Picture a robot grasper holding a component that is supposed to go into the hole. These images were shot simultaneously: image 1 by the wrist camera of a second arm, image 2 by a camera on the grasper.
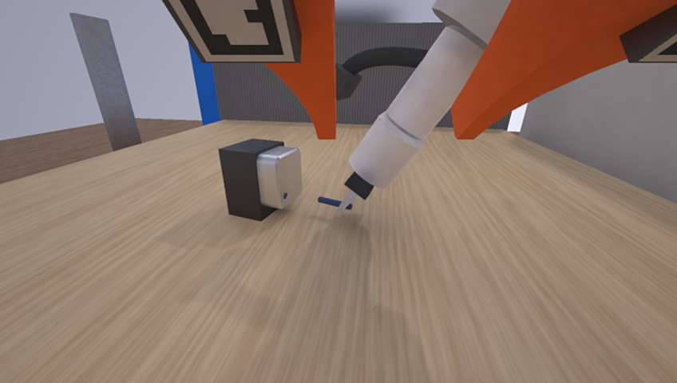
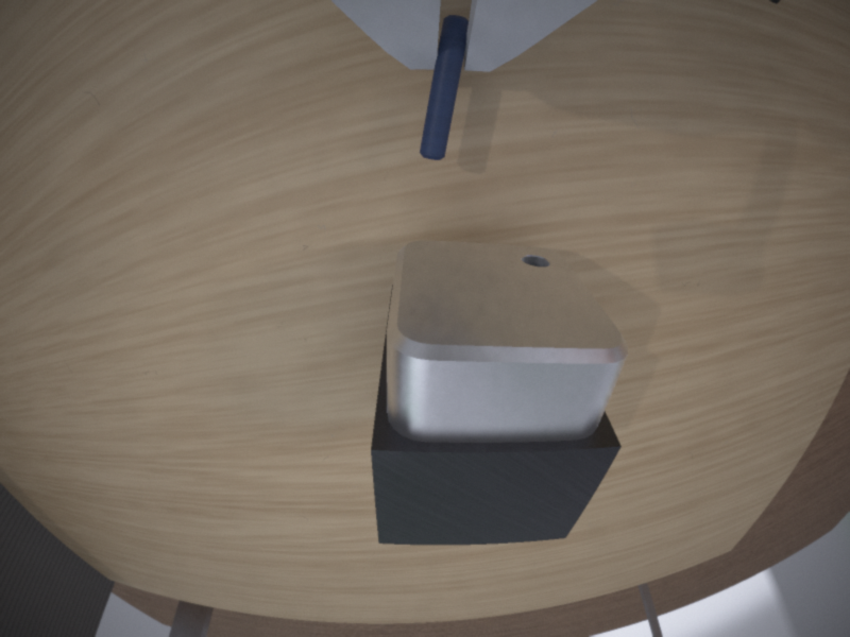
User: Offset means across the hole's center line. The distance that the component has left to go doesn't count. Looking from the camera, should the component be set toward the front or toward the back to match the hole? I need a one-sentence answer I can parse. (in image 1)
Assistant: It should be set toward the front.
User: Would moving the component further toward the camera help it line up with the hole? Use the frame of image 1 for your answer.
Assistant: Yes
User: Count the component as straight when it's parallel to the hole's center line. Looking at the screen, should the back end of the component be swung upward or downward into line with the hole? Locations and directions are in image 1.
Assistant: upward
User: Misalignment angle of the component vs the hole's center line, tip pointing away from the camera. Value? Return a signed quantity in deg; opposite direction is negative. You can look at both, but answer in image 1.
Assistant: 6
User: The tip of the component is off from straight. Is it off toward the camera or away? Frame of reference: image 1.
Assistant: away
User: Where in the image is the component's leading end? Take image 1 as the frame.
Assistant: (318, 199)
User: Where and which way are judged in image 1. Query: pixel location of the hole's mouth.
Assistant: (285, 195)
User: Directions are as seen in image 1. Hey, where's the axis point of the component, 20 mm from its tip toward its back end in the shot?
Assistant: (335, 203)
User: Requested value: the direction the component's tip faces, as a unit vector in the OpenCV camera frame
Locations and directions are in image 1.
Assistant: [-0.88, -0.19, 0.43]
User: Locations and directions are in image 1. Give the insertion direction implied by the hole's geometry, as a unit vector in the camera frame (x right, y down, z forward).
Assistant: [-0.93, -0.15, 0.32]
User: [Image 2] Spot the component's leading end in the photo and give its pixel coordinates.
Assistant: (431, 158)
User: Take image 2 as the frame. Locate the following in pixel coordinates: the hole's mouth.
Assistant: (535, 260)
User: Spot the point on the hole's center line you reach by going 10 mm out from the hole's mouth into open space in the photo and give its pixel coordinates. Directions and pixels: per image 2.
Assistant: (541, 225)
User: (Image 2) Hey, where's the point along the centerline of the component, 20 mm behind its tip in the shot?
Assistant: (444, 85)
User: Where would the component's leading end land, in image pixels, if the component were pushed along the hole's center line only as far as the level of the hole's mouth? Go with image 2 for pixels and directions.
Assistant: (427, 239)
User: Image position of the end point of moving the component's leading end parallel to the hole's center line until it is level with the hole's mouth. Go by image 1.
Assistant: (299, 195)
